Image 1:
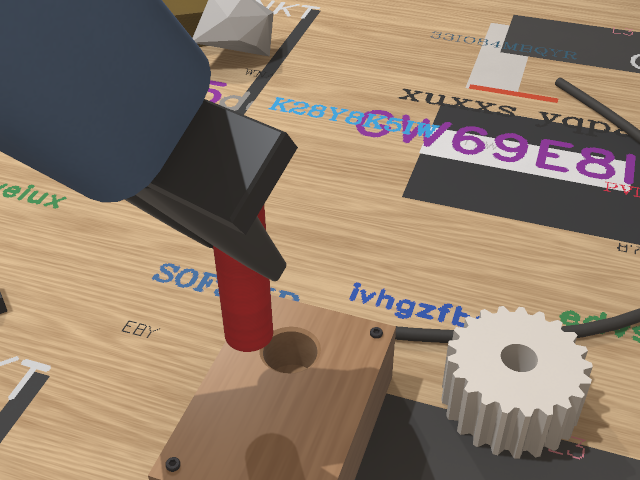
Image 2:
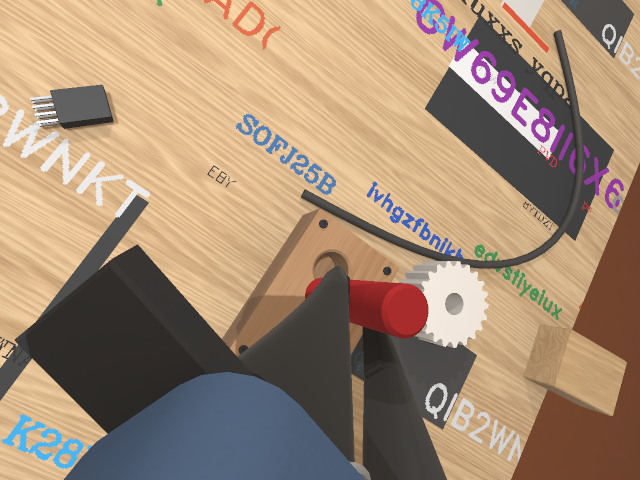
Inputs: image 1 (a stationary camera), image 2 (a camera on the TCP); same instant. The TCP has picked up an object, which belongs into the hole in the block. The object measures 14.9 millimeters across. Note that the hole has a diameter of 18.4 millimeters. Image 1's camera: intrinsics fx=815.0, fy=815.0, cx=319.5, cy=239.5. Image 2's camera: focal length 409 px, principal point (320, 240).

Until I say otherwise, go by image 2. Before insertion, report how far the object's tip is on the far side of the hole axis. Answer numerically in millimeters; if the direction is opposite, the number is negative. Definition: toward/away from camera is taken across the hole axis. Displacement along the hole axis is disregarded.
-13.1
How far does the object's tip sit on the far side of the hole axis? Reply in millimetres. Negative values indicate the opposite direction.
-13.1
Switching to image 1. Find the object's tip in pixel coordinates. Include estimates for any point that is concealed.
(249, 335)
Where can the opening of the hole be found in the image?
(290, 349)
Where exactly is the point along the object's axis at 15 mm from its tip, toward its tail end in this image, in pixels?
(245, 301)
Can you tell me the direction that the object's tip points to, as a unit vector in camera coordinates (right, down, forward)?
[0.01, 0.75, 0.67]
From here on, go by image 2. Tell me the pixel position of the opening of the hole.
(332, 270)
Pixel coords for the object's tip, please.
(320, 295)
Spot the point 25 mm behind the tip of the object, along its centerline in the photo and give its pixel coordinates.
(344, 299)
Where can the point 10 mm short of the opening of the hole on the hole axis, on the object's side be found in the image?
(340, 270)
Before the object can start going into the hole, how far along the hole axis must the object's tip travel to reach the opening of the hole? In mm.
22.0 mm
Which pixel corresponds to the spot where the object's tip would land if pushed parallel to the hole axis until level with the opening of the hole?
(304, 292)
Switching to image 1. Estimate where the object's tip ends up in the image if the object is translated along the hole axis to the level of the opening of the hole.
(253, 381)
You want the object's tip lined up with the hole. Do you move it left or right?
right
